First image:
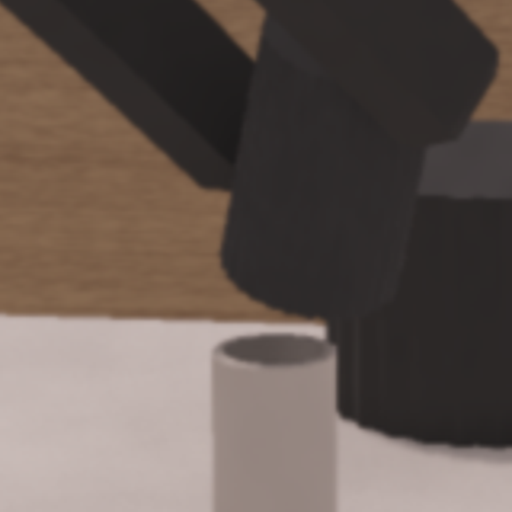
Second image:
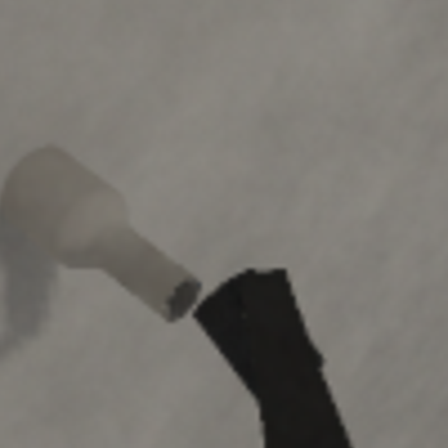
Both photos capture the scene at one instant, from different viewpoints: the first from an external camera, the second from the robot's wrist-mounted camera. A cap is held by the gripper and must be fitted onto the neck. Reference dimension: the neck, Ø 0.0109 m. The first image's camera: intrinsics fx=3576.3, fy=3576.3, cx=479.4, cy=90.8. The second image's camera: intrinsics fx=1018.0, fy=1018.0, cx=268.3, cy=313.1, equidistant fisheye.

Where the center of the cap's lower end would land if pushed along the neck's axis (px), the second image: (204, 277)
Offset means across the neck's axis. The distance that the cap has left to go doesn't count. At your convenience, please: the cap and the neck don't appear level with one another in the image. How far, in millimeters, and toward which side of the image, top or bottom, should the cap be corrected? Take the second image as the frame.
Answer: Toward the bottom, 6 mm
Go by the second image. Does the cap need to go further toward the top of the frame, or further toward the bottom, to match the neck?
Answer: Further toward the bottom
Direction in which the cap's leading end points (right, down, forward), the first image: [-0.19, 0.85, 0.50]
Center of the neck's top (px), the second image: (182, 300)
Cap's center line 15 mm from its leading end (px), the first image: (337, 124)
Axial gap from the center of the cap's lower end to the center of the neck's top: 6 mm
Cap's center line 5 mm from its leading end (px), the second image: (238, 311)
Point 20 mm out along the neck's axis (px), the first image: (271, 125)
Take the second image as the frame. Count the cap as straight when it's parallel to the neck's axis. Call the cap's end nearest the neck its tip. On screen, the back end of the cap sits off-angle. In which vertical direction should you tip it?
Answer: Up
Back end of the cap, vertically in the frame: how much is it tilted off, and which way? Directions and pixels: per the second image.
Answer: 15°, down
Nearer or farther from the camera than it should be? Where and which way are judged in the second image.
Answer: farther
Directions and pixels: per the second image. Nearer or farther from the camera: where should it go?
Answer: nearer
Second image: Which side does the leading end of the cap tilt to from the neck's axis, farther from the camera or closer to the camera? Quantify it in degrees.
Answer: Closer, 15°
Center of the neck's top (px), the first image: (273, 349)
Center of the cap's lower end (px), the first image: (308, 268)
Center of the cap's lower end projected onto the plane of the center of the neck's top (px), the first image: (309, 330)
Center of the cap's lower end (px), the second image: (224, 292)
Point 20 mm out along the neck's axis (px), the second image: (253, 355)
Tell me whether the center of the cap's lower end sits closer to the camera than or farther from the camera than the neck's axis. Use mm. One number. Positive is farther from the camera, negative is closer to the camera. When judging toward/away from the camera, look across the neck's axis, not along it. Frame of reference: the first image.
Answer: 6
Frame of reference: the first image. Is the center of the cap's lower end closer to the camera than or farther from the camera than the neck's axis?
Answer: Farther
